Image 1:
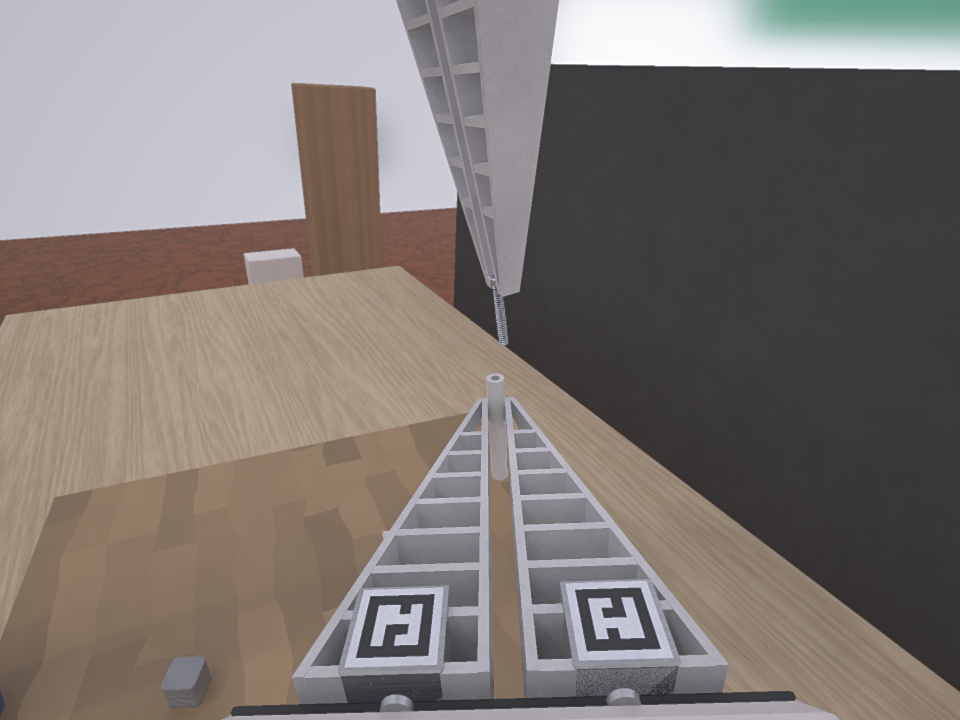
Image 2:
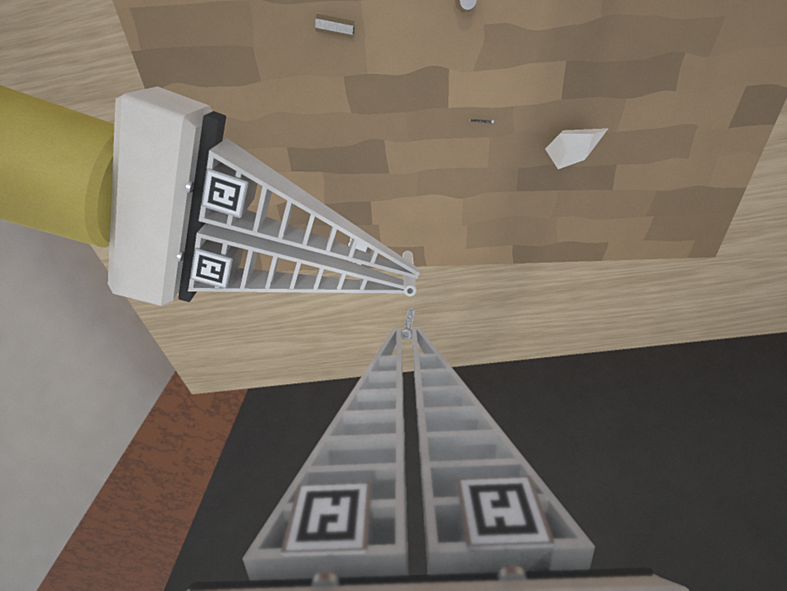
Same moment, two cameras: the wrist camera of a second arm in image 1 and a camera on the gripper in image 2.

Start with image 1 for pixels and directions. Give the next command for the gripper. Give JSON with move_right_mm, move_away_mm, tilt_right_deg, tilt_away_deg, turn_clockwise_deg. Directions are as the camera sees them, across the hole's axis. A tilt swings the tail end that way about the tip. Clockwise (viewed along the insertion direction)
{"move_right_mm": -3.3, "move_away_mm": -1.6, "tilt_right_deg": 4, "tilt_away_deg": 9, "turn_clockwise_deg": 0}

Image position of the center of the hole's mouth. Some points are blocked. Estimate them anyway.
[495, 378]

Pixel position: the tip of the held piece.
[503, 343]

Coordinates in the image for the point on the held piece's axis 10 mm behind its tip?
[500, 317]

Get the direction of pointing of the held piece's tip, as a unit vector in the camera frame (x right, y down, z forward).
[0.12, 0.78, 0.61]

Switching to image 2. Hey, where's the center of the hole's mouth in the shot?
[410, 291]

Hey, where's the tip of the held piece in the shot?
[411, 310]

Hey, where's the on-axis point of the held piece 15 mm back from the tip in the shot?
[408, 324]

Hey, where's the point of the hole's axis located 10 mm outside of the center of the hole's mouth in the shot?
[410, 301]

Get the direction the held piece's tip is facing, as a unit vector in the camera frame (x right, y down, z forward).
[0.12, -0.39, 0.91]

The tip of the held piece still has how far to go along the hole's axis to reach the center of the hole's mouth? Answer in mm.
12 mm

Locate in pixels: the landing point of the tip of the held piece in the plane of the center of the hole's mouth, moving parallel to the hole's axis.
[410, 297]

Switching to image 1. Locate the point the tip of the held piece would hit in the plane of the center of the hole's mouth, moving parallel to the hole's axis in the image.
[504, 375]
